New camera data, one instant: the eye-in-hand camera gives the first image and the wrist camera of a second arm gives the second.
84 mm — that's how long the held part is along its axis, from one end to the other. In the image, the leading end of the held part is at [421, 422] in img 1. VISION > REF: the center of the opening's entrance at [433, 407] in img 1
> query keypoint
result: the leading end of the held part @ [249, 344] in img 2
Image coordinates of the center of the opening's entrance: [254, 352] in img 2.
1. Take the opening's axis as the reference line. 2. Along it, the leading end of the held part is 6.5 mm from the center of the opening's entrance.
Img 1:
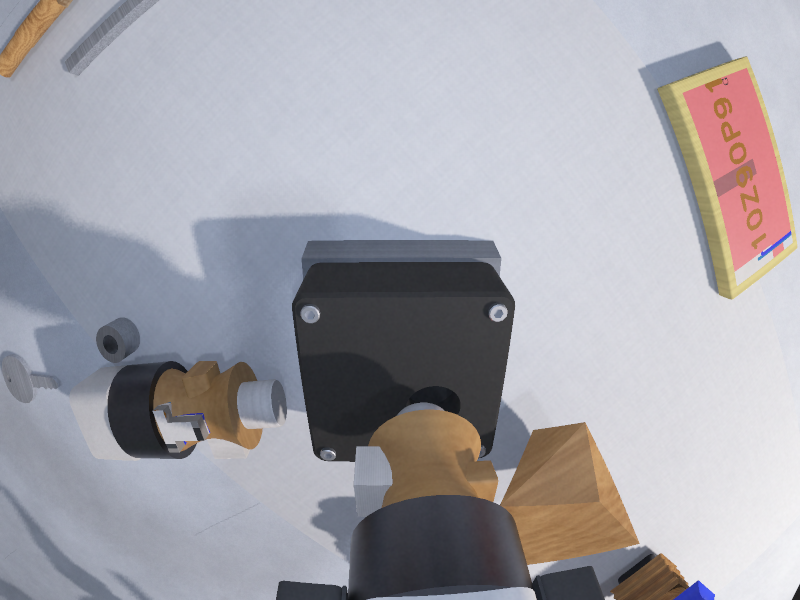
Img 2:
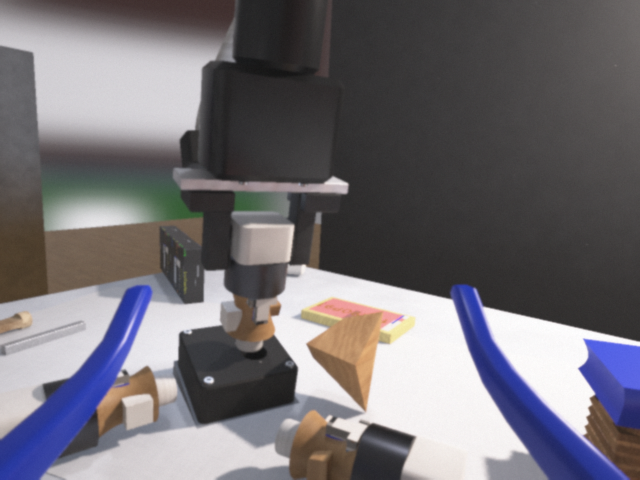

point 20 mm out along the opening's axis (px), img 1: [440, 453]
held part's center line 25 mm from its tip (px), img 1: [428, 486]
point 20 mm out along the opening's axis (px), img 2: [256, 325]
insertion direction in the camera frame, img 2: [-0.13, 0.94, 0.32]
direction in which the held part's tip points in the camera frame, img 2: [-0.13, 0.94, 0.32]
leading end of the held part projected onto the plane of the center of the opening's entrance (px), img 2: [248, 353]
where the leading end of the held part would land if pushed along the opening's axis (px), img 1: [420, 409]

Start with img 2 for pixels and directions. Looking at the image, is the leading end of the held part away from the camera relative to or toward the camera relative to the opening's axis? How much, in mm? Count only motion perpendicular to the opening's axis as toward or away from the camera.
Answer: toward, 2.0 mm

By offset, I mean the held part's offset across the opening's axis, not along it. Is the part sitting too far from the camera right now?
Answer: No

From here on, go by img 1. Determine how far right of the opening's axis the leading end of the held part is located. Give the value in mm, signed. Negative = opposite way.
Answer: -4.1
